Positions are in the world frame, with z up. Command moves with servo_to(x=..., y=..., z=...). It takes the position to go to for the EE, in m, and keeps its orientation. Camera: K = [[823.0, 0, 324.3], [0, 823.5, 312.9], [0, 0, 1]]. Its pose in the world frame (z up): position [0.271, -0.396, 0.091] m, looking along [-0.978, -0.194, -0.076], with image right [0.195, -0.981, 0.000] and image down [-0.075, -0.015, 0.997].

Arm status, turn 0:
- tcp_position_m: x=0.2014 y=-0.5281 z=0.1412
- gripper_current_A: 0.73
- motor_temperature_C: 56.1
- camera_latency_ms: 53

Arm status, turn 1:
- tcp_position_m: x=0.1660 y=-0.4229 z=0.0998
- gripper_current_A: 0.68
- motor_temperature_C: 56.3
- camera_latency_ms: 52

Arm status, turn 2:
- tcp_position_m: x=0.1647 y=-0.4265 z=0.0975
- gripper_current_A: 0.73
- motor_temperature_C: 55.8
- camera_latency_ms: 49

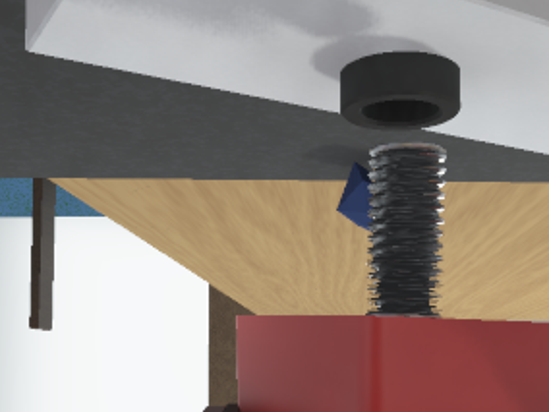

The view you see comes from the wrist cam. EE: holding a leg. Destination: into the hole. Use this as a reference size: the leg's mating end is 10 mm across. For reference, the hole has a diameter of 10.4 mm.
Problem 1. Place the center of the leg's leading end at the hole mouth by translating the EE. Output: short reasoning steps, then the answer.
Now at x=0.1647 y=-0.4265 z=0.0975
Move by x=-0.0050 y=-0.0005 z=-0.0063
x: 0.1647 - 0.0050 = 0.1597
y: -0.4265 - 0.0005 = -0.4270
z: 0.0975 - 0.0063 = 0.0912
Answer: servo_to(x=0.1597, y=-0.4270, z=0.0912)
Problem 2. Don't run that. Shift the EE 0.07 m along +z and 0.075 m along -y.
servo_to(x=0.1647, y=-0.5015, z=0.1675)
